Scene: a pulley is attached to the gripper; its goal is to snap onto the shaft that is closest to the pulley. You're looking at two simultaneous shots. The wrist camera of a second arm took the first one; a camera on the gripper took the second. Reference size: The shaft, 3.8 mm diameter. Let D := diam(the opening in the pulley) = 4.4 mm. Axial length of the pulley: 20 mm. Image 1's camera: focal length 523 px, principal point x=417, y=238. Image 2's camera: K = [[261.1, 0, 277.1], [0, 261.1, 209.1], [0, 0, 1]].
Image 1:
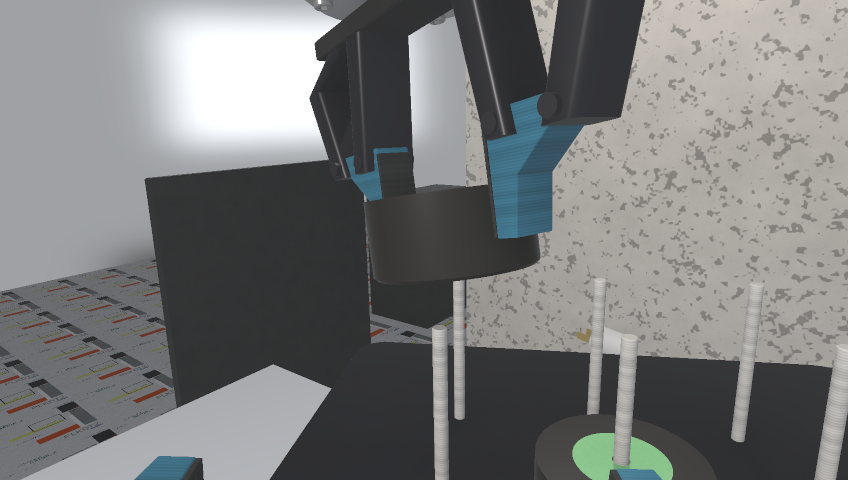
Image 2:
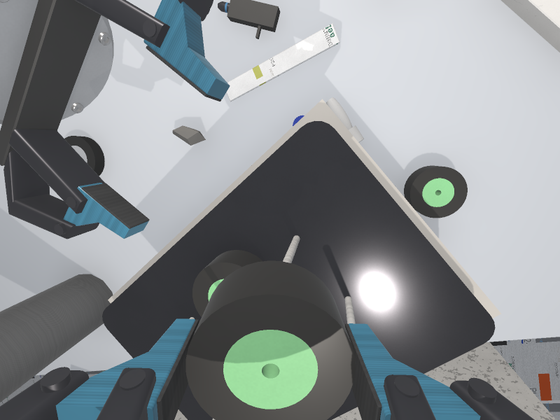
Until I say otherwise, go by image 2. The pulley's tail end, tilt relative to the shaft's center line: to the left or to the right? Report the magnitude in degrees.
11 degrees right
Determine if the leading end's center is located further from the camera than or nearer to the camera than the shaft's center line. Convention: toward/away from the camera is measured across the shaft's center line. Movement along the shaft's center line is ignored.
further
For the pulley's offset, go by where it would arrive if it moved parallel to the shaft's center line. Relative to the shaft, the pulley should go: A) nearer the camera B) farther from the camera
A
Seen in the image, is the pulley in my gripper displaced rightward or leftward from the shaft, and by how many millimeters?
Rightward, 2.5 mm
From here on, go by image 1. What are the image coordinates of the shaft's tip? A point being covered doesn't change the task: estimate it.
x=439, y=327
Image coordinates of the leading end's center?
x=456, y=269
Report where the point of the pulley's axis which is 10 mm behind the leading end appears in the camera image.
x=451, y=230
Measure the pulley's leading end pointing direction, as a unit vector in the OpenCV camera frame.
[0.13, 0.99, 0.06]
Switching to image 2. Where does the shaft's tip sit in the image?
x=278, y=282
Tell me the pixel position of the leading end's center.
x=272, y=320
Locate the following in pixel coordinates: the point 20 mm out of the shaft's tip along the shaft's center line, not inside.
x=266, y=313
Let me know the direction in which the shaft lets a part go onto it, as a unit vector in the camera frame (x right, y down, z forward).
[0.19, -0.20, 0.96]
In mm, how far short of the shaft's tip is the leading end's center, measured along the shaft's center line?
13.9 mm
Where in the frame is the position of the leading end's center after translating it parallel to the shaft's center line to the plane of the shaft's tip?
x=280, y=298
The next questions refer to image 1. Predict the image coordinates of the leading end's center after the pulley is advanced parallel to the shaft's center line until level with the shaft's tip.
x=456, y=320
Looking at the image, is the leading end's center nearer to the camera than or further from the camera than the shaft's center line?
further
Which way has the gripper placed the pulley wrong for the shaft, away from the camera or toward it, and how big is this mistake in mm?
Away from the camera, 4.5 mm.
